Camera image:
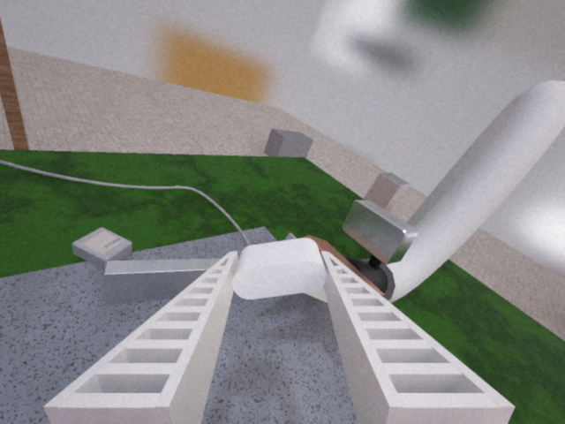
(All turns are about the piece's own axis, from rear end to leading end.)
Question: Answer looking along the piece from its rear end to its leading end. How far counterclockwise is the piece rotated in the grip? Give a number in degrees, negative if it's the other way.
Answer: 9

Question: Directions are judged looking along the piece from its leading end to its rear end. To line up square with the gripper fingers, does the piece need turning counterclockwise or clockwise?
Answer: counterclockwise

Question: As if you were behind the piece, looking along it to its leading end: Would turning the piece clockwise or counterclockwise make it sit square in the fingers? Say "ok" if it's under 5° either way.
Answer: clockwise

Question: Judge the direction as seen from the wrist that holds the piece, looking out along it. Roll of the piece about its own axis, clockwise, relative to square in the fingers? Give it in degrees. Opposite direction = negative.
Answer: -9
